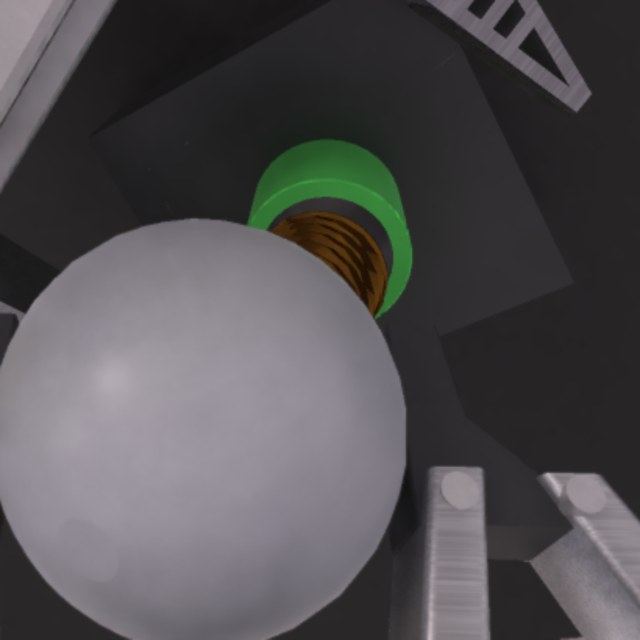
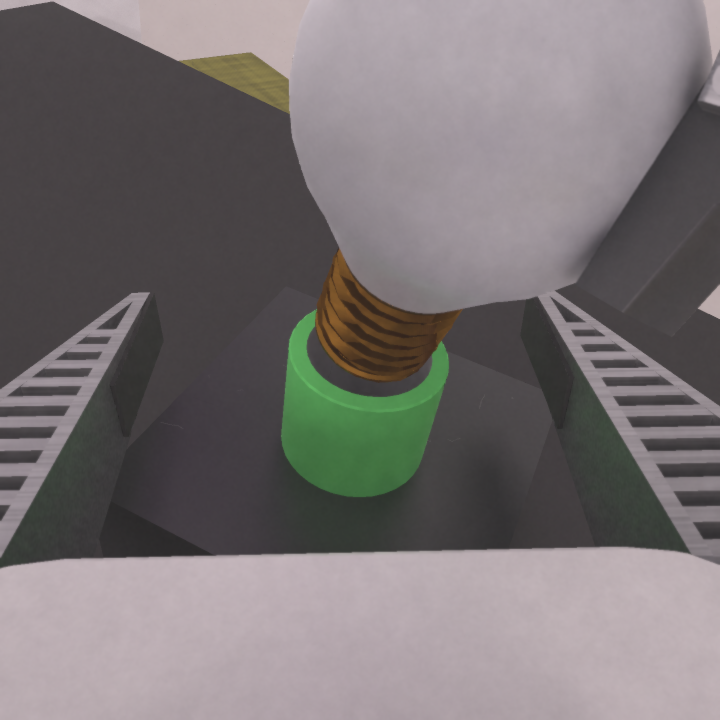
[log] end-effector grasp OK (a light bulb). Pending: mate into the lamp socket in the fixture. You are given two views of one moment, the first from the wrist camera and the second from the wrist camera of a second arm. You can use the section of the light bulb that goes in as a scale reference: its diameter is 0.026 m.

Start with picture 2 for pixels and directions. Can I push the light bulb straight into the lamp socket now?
Not yet. Tilt the light bulb's tail end 9° left and 14° to the far side, pivoting on its leading end. Then push it straight in.
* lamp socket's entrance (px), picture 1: (325, 258)
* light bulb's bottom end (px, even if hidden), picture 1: (325, 270)
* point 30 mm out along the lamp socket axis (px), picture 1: (324, 332)
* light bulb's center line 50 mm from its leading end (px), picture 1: (222, 391)
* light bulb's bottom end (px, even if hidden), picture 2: (373, 330)
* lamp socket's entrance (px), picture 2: (369, 350)
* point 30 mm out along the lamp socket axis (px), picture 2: (393, 230)
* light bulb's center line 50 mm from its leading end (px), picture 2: (465, 148)
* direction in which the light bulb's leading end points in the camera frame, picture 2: [-0.25, 0.50, 0.83]
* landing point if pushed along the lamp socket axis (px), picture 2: (369, 350)
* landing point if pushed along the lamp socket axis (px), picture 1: (325, 258)
